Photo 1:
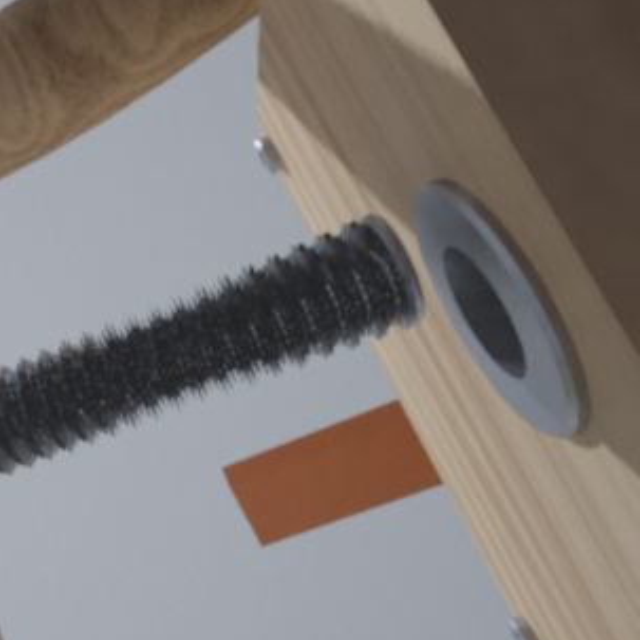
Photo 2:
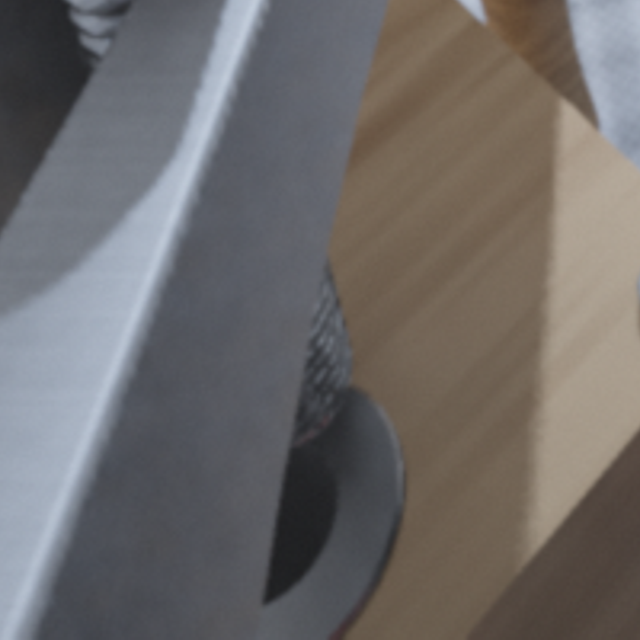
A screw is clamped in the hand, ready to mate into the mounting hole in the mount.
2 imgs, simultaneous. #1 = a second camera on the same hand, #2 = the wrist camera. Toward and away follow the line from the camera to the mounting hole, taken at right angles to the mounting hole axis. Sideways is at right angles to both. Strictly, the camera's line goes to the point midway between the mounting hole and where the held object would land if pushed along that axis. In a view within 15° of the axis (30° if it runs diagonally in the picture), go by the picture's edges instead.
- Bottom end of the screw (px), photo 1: [397, 267]
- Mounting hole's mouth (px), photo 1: [482, 312]
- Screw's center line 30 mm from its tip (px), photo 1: [41, 406]
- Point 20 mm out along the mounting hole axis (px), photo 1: [203, 427]
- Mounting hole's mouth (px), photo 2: [264, 521]
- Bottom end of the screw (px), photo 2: [289, 383]
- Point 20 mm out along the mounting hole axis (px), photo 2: [194, 398]
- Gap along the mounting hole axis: 2 mm
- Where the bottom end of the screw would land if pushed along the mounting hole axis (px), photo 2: [295, 396]
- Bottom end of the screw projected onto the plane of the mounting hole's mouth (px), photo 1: [426, 254]

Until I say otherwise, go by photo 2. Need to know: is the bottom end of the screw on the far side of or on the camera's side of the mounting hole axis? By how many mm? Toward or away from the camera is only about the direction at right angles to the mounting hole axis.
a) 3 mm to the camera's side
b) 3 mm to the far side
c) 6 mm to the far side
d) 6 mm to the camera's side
c

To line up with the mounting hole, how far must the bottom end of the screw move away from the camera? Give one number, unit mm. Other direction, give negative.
-6

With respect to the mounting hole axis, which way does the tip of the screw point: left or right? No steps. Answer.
Left

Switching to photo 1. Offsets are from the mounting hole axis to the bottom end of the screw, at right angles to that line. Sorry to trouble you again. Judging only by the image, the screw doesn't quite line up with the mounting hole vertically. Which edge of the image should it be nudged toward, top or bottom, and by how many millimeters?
Bottom, 6 mm

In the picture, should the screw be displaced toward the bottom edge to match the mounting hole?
Yes
